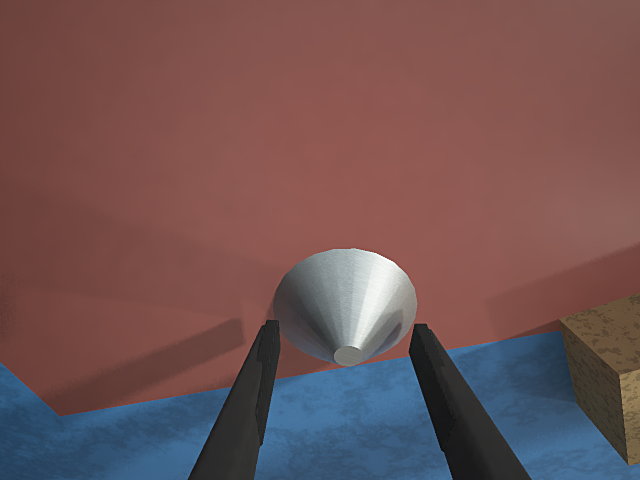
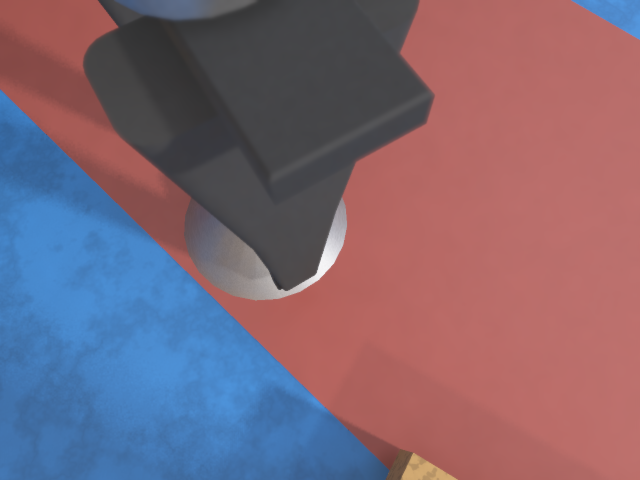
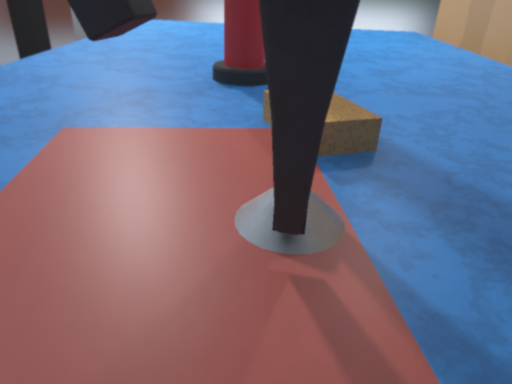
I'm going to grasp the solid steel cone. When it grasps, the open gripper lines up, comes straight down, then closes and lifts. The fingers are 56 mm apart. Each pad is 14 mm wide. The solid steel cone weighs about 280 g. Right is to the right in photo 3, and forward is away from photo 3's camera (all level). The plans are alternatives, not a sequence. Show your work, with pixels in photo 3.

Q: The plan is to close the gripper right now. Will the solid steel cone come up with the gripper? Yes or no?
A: Open fingertips: [289, 227] and [298, 181]
Their height above the table: 13 mm
Way in: clear.
The fingers overlap it by 12 mm from their tips.
They meet a corner or a slope.
That's too steep for friction to hold.
Answer: No

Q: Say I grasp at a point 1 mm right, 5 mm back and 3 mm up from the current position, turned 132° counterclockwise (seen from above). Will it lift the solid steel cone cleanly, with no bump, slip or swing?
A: Open fingertips: [256, 213] and [334, 191]
Their height above the table: 16 mm
Way in: clear.
The fingers overlap it by 9 mm from their tips.
They meet a corner or a slope.
That's too steep for friction to hold.
Answer: No
